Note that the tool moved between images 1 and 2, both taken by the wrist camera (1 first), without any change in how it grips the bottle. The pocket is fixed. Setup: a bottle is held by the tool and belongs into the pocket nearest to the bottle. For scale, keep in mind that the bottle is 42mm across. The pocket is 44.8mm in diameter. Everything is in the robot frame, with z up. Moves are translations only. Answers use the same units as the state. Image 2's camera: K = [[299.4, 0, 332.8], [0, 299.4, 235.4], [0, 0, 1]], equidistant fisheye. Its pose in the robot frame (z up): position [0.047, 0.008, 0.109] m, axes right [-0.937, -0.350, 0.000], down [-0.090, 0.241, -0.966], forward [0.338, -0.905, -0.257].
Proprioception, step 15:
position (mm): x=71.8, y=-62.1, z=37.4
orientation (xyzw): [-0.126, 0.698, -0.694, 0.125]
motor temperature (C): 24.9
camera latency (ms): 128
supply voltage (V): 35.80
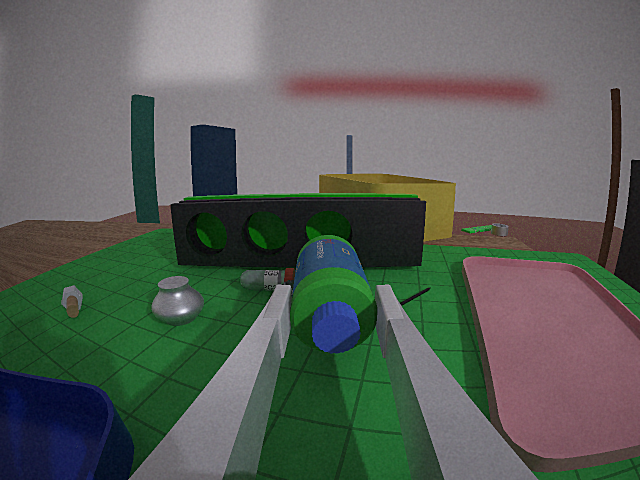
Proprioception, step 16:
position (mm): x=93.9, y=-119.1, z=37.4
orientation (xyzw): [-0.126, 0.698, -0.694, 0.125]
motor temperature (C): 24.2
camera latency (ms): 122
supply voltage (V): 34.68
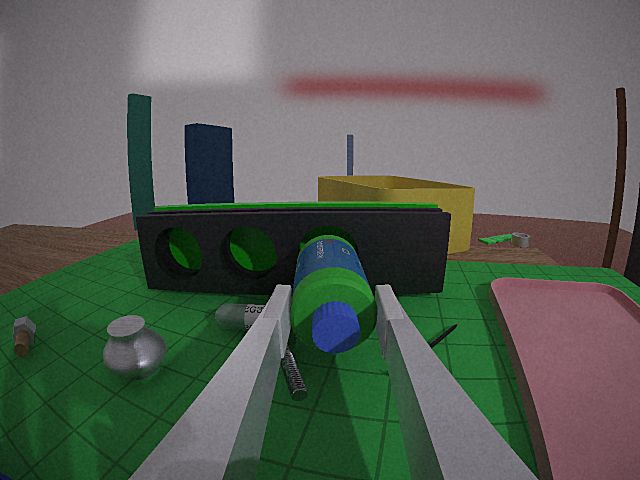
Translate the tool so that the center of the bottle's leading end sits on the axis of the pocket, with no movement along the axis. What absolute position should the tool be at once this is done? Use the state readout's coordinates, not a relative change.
x=93.8, y=-119.1, z=38.9

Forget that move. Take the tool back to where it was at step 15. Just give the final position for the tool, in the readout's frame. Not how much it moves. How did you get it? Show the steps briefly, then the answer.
Now at x=93.9, y=-119.1, z=37.4
Move by x=-22.1, y=57.0, z=0.0
x: 93.9 - 22.1 = 71.8
y: -119.1 + 57.0 = -62.1
z: 37.4 + 0.0 = 37.4
Answer: x=71.8, y=-62.1, z=37.4

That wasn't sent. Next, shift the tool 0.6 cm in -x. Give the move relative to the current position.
x=-6.0, y=0.0, z=0.0
